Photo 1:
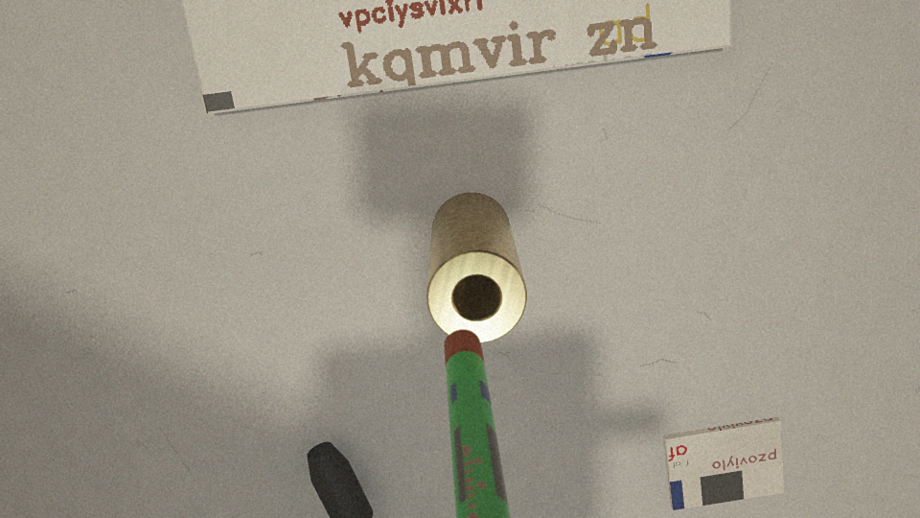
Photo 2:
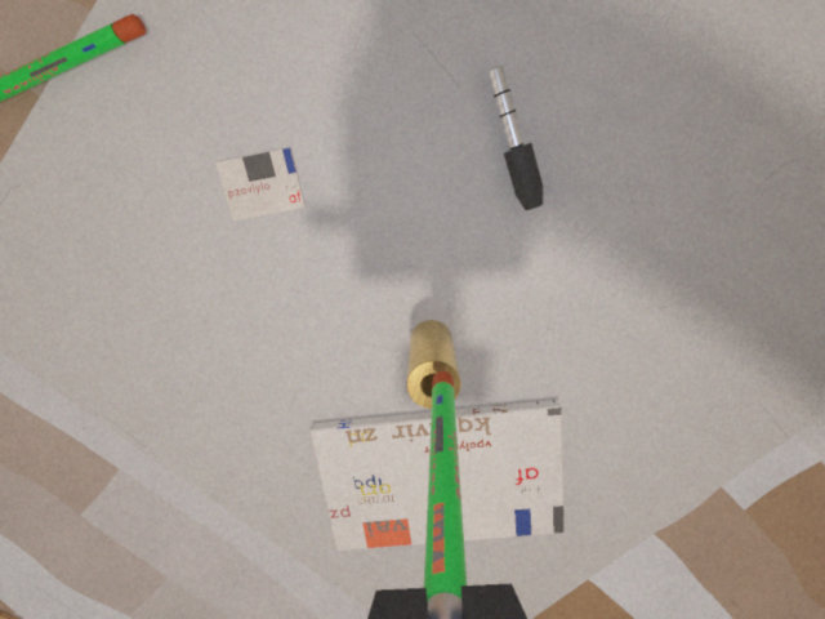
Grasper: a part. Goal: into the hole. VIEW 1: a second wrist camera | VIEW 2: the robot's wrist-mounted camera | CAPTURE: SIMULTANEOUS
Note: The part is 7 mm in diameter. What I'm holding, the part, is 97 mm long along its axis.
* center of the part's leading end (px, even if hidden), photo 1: (462, 343)
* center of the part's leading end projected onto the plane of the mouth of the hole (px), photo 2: (442, 370)
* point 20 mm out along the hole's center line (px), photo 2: (435, 415)
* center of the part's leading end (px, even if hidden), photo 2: (443, 379)
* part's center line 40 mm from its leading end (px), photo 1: (478, 477)

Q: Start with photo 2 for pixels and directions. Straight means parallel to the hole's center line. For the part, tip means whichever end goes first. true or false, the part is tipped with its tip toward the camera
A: false
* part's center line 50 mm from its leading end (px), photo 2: (444, 470)
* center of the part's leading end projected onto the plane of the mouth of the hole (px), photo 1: (461, 327)
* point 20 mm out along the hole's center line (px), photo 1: (480, 342)
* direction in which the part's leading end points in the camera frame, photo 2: [0.07, -0.26, 0.96]

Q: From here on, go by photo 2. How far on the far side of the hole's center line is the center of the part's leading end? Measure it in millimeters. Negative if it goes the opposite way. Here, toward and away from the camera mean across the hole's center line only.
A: -5.9

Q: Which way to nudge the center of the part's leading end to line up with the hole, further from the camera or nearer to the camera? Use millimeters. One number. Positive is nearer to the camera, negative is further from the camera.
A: -5.9
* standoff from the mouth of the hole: 7.2 mm
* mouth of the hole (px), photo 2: (433, 385)

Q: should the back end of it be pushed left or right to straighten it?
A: right

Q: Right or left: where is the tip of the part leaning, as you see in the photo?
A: right
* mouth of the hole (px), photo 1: (476, 298)

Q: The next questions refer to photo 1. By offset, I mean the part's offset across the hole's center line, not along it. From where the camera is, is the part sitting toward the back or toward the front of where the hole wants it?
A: back

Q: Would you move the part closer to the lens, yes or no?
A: Yes
